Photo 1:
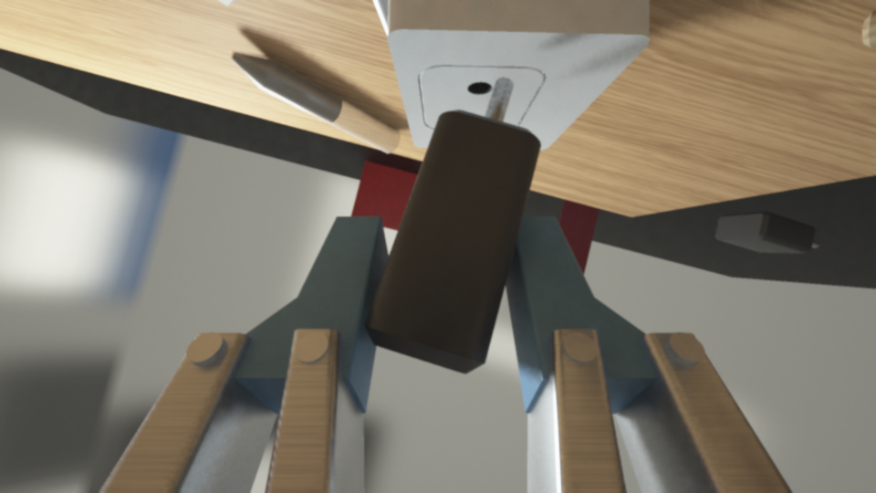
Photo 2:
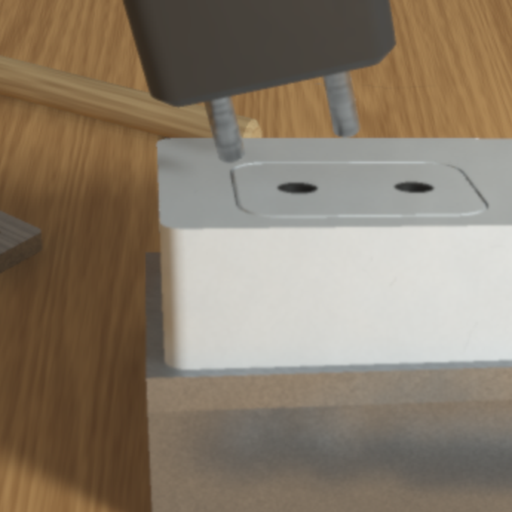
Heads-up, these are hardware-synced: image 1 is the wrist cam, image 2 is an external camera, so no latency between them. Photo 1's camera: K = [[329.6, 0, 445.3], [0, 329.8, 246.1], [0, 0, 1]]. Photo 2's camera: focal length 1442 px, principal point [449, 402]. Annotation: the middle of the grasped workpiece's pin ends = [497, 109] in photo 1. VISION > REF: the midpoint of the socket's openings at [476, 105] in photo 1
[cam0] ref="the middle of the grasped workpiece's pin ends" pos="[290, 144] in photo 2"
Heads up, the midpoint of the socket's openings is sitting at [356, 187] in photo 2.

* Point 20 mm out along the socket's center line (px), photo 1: [475, 173]
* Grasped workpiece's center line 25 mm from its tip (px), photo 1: [471, 194]
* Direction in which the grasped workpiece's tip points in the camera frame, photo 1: [0.29, -0.92, 0.25]
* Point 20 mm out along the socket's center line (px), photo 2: [359, 63]
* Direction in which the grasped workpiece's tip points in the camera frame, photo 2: [0.12, 0.73, 0.67]
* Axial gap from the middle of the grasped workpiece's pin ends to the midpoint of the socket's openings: 5.9 mm
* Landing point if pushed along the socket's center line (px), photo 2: [290, 180]
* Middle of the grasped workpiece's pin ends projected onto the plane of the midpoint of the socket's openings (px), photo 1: [497, 87]
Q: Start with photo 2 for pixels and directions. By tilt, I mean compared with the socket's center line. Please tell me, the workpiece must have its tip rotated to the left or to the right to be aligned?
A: To the left.
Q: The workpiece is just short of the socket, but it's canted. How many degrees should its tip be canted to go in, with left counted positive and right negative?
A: +11°
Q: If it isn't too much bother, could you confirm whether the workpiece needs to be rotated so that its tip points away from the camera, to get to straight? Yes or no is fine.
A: No
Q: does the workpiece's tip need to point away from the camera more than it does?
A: no
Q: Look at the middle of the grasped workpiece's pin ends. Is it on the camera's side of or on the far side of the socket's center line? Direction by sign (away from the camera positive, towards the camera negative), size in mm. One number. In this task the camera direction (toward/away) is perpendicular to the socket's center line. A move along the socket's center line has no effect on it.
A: 3.3
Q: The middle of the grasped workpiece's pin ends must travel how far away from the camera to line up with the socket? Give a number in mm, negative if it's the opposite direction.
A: -3.3
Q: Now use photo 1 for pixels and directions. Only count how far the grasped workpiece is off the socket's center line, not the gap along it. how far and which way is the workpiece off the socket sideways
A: 5.8 mm right
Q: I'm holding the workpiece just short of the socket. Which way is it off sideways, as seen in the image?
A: Right.
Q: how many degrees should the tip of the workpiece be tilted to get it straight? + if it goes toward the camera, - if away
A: +15°
